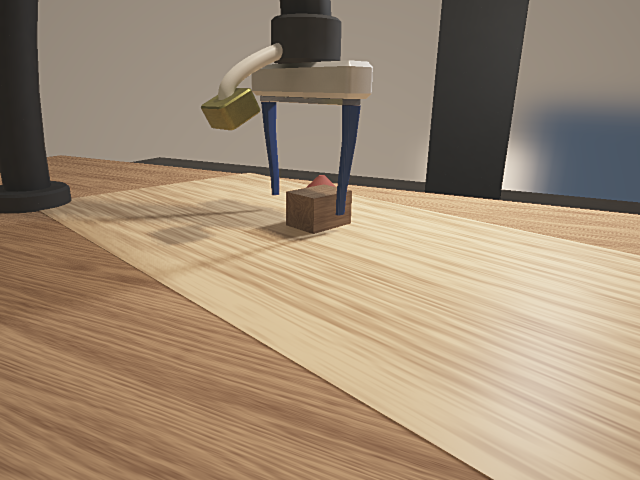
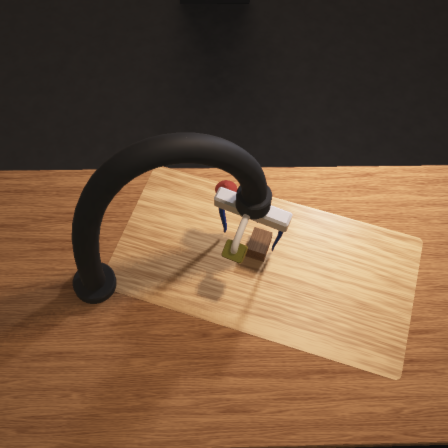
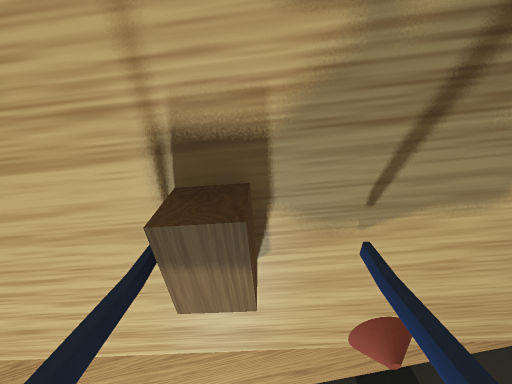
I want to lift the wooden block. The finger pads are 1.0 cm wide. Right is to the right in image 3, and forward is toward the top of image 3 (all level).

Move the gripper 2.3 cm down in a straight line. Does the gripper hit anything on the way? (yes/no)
yes
